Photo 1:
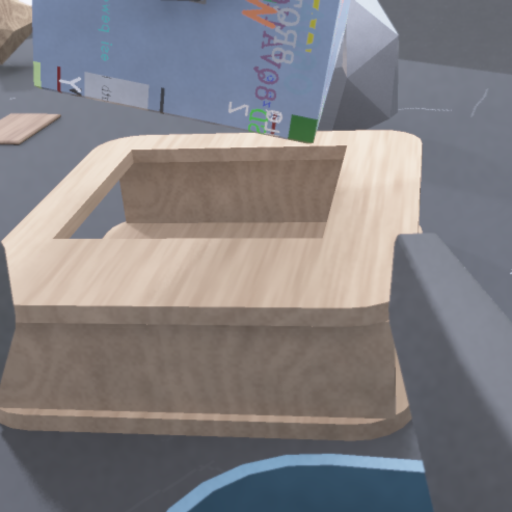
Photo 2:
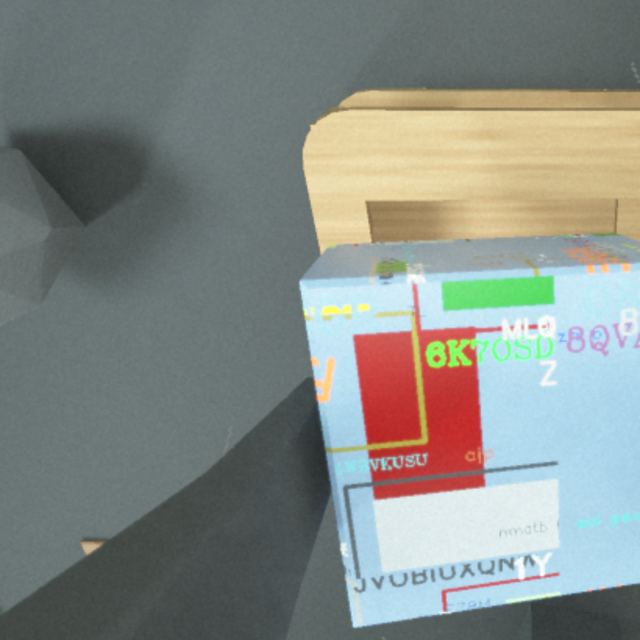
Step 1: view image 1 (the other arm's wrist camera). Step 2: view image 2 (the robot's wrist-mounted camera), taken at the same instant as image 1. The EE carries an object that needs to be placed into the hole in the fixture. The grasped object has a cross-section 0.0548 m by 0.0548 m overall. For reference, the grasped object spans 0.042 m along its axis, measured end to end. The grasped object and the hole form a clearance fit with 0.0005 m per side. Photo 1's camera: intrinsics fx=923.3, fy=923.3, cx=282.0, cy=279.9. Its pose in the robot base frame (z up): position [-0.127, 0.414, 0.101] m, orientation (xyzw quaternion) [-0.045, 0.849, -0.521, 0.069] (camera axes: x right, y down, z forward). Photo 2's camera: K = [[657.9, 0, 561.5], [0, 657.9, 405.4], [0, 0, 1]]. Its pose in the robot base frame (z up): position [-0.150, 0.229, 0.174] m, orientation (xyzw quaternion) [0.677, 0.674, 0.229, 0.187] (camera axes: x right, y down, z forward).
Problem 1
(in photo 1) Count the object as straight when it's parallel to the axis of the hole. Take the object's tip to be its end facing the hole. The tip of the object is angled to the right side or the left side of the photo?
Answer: It is angled to the left side.
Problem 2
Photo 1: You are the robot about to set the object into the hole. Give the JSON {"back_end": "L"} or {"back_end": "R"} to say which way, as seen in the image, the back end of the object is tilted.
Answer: {"back_end": "R"}
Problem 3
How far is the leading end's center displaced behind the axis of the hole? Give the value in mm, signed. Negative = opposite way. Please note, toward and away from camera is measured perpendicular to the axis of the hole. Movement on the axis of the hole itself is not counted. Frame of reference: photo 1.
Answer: +1.8
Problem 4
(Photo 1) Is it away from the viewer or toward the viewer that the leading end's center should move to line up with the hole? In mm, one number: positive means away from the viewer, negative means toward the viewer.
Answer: -1.8
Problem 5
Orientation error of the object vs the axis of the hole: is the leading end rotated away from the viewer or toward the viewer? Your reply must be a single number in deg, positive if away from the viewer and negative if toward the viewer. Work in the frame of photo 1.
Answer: +13
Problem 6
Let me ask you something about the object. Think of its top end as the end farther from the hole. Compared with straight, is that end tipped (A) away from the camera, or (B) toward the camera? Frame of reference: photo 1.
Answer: B
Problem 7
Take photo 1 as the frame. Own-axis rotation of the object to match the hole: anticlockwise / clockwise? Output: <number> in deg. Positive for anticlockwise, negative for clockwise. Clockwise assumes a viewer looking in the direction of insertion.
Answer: 0
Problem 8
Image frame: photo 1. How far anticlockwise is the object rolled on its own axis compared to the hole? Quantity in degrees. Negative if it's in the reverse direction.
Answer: 0
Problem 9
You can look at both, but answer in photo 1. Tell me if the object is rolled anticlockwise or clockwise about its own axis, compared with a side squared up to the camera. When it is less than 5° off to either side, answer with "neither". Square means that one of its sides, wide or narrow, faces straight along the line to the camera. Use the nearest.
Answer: Clockwise
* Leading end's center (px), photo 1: [204, 60]
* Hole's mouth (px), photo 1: [213, 187]
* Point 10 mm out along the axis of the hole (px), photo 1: [209, 145]
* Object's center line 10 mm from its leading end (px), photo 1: [209, 16]
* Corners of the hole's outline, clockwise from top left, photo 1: [131, 149], [347, 145], [322, 238], [52, 238]
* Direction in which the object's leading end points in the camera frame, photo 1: [-0.14, 0.78, 0.61]
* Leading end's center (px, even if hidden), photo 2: [485, 372]
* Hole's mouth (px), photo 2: [498, 314]
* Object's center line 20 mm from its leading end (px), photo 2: [498, 404]
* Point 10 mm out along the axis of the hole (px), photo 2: [497, 333]
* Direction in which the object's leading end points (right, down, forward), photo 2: [-0.22, -0.34, 0.91]
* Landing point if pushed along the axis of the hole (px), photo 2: [490, 311]
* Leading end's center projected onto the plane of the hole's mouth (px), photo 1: [218, 184]
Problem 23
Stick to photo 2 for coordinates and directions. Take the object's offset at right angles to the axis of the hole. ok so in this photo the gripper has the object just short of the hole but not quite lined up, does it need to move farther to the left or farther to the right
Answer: farther to the right
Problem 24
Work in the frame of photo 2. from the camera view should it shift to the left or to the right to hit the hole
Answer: to the right
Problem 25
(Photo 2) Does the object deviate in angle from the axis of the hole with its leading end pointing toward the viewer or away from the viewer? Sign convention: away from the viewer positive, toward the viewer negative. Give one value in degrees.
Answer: +15
